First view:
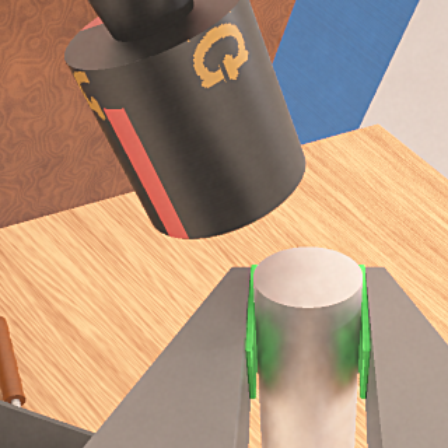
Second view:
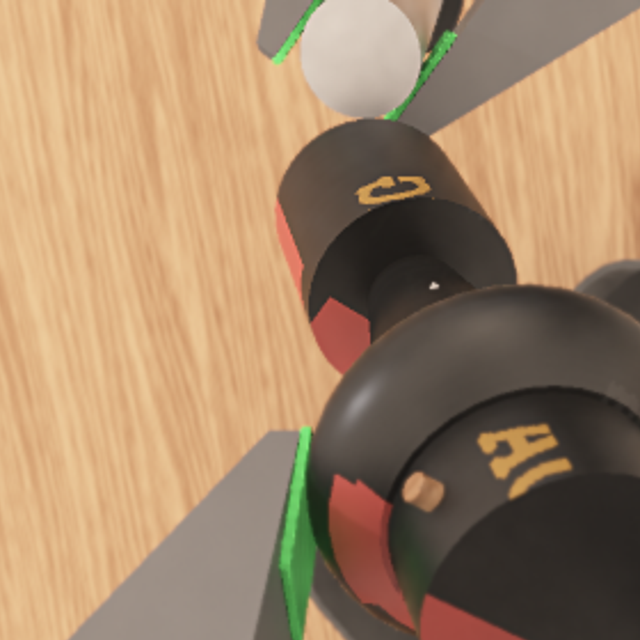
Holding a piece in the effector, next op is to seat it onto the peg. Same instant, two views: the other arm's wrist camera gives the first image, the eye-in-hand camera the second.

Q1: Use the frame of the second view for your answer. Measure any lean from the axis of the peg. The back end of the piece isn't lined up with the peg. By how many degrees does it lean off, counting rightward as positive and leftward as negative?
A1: +16.4°

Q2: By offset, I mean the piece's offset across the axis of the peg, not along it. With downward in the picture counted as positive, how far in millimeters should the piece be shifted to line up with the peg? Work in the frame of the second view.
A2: -16 mm

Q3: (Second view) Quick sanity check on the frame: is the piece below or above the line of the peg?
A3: Below

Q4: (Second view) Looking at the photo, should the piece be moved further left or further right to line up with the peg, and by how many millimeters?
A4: Further left, 1 mm

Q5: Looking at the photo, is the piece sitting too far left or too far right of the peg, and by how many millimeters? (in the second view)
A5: Too far right, 1 mm

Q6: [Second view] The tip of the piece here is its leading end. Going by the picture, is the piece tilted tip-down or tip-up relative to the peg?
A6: tip-up
